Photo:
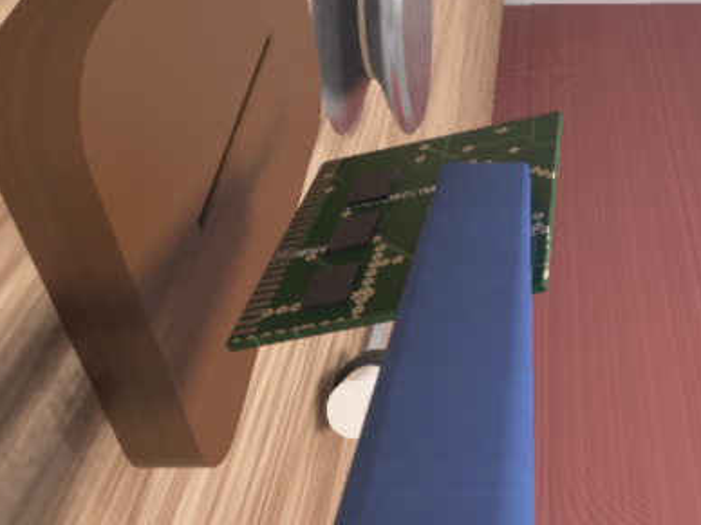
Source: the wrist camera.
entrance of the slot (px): [240, 120]
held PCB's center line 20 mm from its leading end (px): [401, 219]
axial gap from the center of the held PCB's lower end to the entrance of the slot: 12.1 mm
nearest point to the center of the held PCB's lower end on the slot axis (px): [309, 119]
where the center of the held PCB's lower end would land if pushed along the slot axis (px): [205, 244]

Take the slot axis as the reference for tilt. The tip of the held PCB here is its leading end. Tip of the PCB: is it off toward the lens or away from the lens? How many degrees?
Away from the lens, 9.7°

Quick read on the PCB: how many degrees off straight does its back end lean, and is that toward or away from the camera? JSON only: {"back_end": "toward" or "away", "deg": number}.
{"back_end": "toward", "deg": 9.7}

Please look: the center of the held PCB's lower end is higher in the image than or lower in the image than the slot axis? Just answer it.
lower

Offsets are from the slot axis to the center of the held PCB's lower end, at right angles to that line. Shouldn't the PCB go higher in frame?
Yes

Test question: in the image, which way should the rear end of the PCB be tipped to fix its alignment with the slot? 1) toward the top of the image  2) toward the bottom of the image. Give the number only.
2

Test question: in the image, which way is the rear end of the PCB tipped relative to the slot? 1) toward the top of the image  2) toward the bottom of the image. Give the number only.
1

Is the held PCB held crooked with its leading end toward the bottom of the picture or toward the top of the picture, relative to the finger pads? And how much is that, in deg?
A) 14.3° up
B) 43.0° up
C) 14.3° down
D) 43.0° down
C

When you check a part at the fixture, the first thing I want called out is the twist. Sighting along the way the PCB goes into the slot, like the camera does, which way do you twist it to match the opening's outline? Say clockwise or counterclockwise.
counterclockwise

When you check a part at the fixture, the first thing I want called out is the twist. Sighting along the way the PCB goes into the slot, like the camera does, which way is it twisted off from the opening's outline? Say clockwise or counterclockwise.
clockwise

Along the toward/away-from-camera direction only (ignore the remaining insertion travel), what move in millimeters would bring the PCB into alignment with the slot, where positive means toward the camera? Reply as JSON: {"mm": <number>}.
{"mm": -16.6}

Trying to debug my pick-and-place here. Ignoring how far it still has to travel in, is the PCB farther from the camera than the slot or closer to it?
Closer
